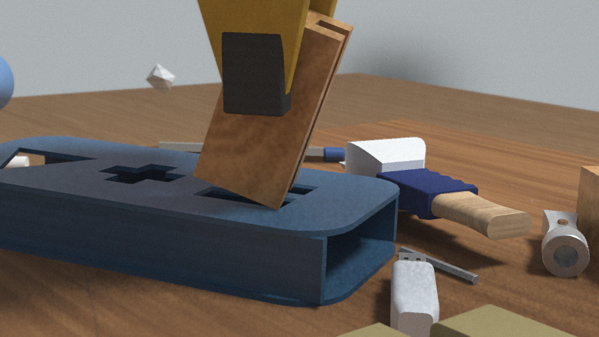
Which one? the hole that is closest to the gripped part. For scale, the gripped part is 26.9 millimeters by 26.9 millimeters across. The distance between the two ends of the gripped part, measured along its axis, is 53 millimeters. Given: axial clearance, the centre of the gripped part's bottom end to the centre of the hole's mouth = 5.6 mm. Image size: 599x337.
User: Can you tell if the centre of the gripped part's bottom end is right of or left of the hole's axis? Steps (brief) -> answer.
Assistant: Tip at (246, 178), hole at (257, 190)
Gap along the axis ≈ 5.6 mm
Pushed straight in, it lands at (246, 196)
Its miss has a component of 11.2 px left
Scale that way ≈ 3.22 px/mm
Offset = 11.2 / 3.22 = 3.5 mm
Answer: Left

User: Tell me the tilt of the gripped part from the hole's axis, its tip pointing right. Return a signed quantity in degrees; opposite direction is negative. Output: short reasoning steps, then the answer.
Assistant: Tip at (246, 178)
10 mm back along its center line: (256, 149)
If it were straight, that would be at (247, 146)
The difference has a component of 9.6 px right
At about 3.32 px/mm, that's 9.6 / 3.32 = 2.9 mm
Its rear end leans asin(2.9 / 10) = 17° that way, so its tip points left
Answer: -17

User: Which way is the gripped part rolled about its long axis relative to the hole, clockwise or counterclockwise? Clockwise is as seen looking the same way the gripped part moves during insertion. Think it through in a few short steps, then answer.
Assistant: Across its tip, its midline runs from (206, 162) to (287, 195)
Matched to the hole, that would run from (210, 159) to (283, 198)
So it's rolled about 14° counterclockwise
Answer: Counterclockwise

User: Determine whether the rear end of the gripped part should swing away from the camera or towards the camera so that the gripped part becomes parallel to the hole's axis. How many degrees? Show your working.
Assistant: If it were straight, the gripped part would be seen about 76° from end-on
It's seen about 68° from end-on
Its rear end leans 76 - 68 = 8° towards the camera, so its tip points away from the camera
Answer: Away, 8°

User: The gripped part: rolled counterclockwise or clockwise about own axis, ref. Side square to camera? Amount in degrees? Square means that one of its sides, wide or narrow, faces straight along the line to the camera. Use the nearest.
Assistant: Clockwise, 7°

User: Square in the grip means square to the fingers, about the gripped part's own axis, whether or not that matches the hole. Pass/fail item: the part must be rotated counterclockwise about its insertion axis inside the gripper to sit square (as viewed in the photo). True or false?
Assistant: False

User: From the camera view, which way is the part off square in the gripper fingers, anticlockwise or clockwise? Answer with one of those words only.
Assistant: anticlockwise

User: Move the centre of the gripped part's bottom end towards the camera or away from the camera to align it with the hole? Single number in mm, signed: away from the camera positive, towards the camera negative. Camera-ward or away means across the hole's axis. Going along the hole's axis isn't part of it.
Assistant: +7.5

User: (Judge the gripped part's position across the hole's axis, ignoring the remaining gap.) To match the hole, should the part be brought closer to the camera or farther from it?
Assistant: Farther
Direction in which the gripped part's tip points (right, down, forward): [-0.33, 0.88, 0.35]
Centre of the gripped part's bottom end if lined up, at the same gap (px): (257, 173)
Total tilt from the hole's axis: 19°
